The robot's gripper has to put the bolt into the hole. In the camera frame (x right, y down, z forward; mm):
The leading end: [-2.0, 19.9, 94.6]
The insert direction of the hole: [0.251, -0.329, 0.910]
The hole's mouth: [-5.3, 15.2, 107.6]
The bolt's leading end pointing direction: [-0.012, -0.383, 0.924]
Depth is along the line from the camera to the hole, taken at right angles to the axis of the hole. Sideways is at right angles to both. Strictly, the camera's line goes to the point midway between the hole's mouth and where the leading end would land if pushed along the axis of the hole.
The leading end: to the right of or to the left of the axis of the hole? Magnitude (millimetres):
right, 6 mm

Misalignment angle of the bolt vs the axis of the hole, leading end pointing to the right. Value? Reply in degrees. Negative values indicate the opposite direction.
-15

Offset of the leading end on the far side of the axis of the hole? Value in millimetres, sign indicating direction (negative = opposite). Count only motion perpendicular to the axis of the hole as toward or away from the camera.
-3
